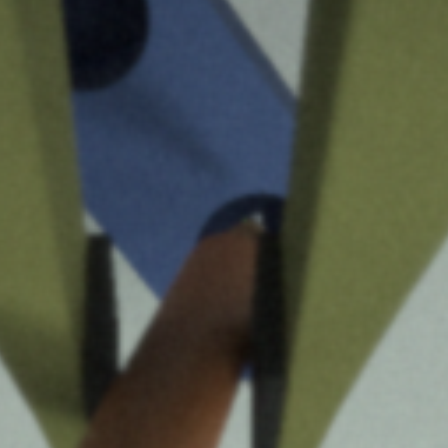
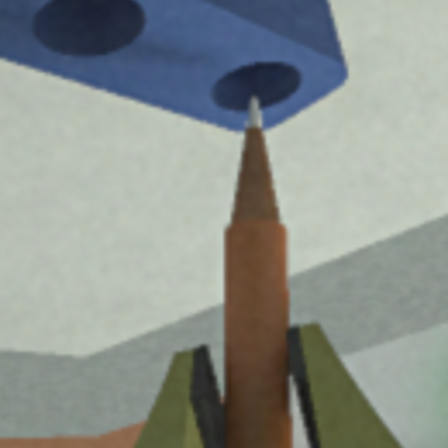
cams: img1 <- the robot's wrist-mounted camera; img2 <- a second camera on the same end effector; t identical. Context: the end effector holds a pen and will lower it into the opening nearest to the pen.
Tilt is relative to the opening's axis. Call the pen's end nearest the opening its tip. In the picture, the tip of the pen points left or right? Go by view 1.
right
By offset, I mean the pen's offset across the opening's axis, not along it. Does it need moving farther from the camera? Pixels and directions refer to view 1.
Yes.
